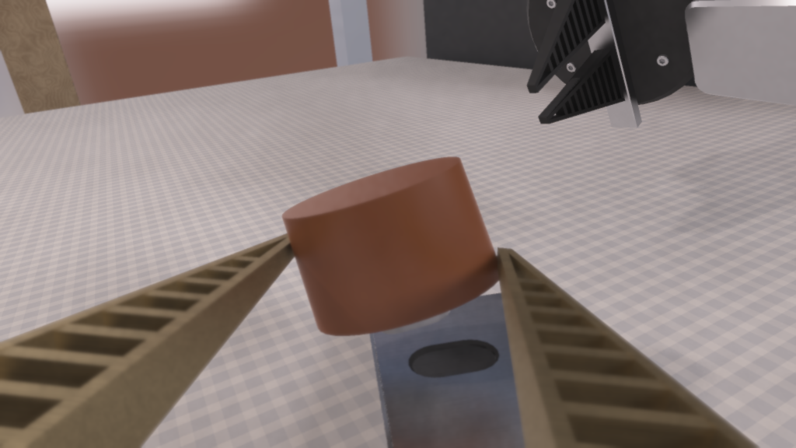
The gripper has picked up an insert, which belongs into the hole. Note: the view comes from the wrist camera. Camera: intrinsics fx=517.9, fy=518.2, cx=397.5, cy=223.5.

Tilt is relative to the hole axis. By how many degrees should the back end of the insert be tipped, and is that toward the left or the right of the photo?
12°, toward the right.
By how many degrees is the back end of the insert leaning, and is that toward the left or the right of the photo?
12°, toward the left.
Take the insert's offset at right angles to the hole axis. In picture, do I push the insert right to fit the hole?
Yes
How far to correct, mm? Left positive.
-10 mm
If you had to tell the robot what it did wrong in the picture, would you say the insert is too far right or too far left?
I'd say it's too far left.
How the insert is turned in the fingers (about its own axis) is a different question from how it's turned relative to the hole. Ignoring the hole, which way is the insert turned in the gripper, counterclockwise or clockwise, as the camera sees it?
It's turned counterclockwise in the gripper.
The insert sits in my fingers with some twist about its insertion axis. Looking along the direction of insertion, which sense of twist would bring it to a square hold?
Clockwise
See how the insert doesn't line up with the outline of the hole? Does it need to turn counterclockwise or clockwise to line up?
counterclockwise
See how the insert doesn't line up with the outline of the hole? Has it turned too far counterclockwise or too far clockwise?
clockwise
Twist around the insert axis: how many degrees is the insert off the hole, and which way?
7°, clockwise
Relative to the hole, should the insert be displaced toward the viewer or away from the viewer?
Toward the viewer
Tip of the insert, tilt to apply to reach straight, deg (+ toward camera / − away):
2°
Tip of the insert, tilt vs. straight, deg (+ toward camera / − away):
-2°
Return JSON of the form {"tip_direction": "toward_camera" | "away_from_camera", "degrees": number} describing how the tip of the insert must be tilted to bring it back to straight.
{"tip_direction": "toward_camera", "degrees": 2}
